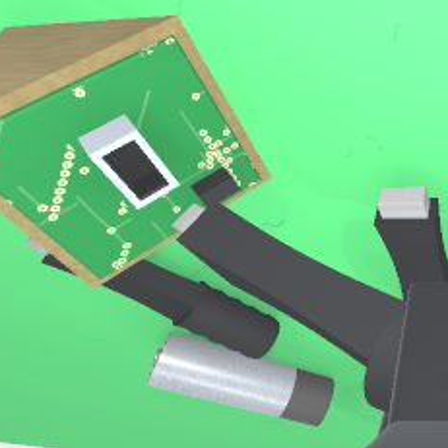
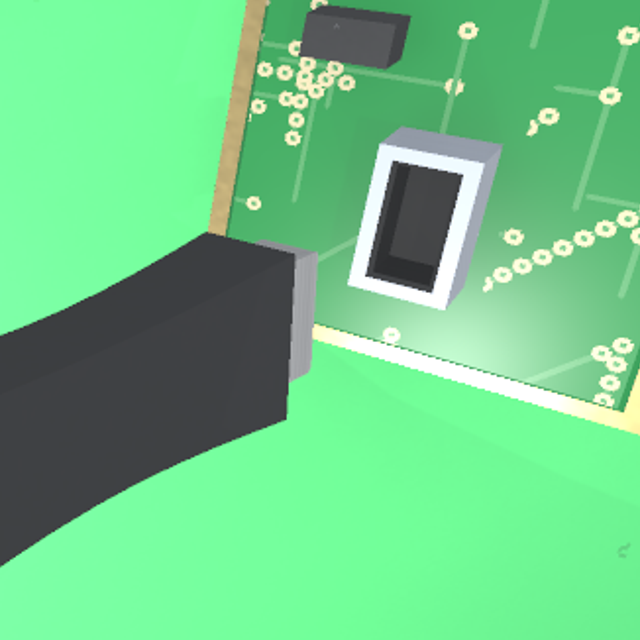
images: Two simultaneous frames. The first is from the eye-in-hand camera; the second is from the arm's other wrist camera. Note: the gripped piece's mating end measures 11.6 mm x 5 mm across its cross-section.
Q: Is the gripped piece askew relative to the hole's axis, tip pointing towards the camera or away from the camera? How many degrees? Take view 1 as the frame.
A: away, 4°

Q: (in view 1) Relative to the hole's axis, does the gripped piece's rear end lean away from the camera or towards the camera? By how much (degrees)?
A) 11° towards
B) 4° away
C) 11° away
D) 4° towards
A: D

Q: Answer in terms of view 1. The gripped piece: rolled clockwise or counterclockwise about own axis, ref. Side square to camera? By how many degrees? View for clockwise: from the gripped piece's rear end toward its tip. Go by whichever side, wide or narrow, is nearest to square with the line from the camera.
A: clockwise, 8°

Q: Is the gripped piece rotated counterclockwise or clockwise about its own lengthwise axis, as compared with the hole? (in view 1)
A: counterclockwise

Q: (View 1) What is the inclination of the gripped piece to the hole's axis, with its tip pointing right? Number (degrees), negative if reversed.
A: -14

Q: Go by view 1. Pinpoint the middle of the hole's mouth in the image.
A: (137, 171)

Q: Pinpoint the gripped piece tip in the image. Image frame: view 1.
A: (202, 231)

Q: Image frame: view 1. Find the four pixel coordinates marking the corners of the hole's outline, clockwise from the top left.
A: (105, 157), (132, 142), (166, 183), (141, 198)

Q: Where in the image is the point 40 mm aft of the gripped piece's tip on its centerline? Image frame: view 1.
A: (367, 328)

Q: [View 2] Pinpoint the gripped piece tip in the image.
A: (289, 303)

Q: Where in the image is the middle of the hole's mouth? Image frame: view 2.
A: (412, 227)

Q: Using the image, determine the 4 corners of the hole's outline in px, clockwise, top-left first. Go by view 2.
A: (396, 165), (456, 178), (428, 287), (371, 273)

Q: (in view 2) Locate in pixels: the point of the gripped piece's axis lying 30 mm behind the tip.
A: (51, 419)

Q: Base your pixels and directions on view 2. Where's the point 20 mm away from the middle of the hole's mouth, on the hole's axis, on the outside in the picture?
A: (346, 293)

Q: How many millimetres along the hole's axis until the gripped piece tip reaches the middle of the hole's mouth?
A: 25.5 mm

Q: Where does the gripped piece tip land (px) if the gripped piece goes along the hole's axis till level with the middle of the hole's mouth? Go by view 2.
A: (380, 219)

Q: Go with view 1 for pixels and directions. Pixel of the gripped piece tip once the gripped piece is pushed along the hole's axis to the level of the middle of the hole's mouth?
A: (151, 163)

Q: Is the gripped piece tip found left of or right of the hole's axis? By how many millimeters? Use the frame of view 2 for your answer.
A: left, 3.0 mm
